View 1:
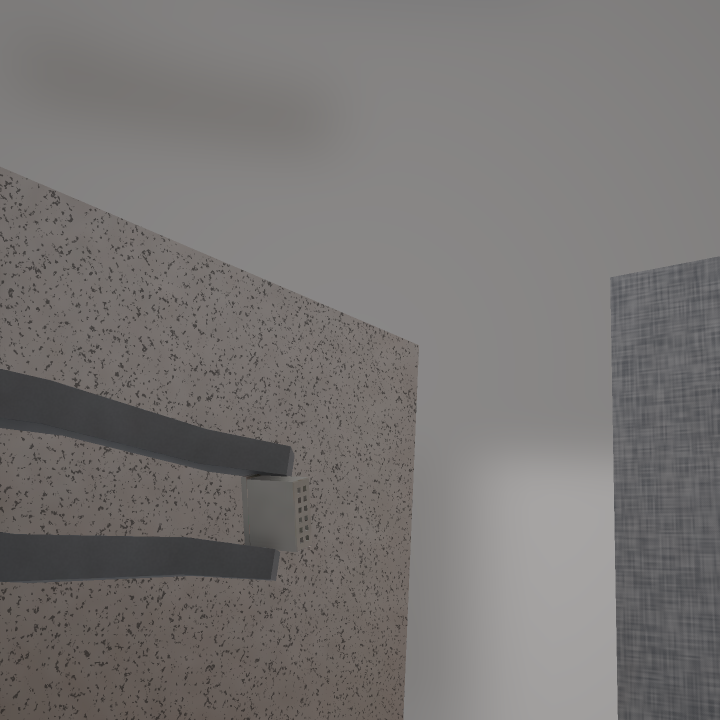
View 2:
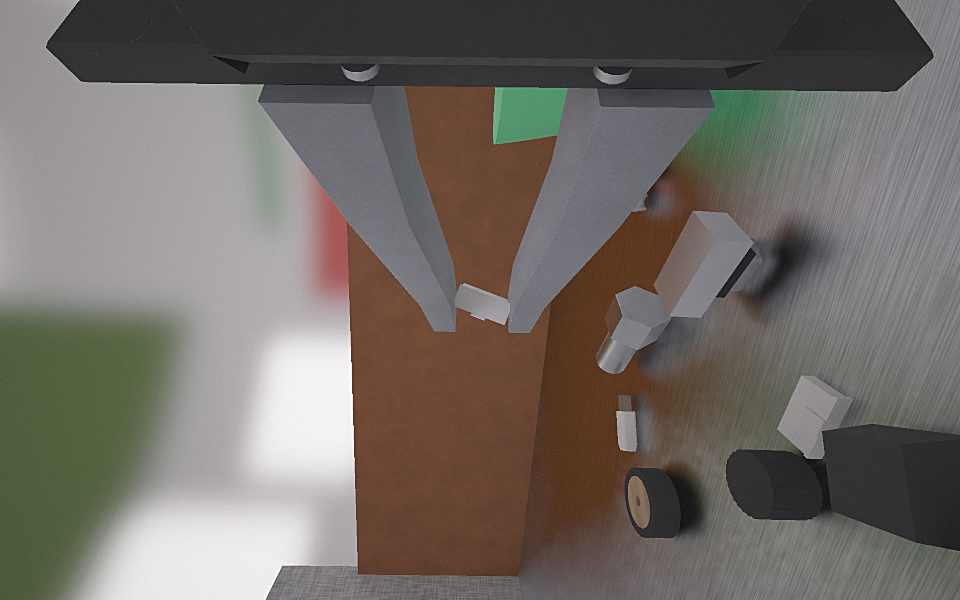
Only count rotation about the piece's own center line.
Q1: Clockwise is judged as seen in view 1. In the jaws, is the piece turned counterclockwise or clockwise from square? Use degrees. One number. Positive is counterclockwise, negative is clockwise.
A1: 20.0
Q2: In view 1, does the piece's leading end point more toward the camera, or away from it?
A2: toward
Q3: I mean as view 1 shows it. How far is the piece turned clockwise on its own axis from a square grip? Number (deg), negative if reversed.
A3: -20.0
